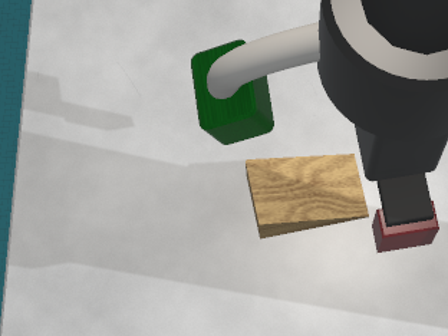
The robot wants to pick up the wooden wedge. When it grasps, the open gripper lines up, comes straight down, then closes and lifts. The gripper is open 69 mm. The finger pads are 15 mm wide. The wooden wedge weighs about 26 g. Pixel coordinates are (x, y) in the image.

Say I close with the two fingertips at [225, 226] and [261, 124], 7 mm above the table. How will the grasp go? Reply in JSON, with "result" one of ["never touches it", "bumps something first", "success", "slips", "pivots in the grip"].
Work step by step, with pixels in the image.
Way in: clear.
The fingers overlap it by 21 mm from their tips.
They meet a corner or a slope.
That's too steep for friction to hold.
Answer: {"result": "slips"}
